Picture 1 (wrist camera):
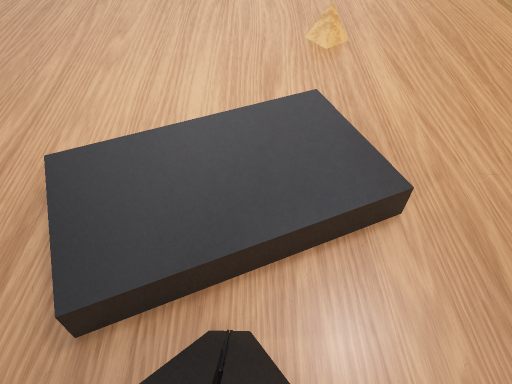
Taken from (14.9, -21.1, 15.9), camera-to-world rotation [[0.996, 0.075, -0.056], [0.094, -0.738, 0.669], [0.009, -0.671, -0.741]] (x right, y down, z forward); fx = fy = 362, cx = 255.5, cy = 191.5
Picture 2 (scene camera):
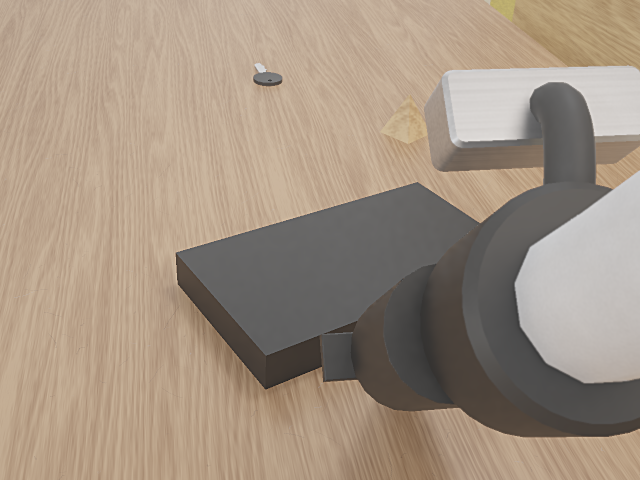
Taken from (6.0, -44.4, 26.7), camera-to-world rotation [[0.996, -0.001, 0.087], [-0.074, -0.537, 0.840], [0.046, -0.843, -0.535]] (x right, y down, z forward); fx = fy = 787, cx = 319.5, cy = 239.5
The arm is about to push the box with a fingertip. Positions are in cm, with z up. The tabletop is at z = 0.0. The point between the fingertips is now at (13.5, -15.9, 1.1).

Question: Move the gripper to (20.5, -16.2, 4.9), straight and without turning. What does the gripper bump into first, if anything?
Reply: Nothing

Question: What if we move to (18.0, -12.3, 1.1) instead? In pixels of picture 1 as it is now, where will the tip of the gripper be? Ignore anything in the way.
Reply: (338, 271)
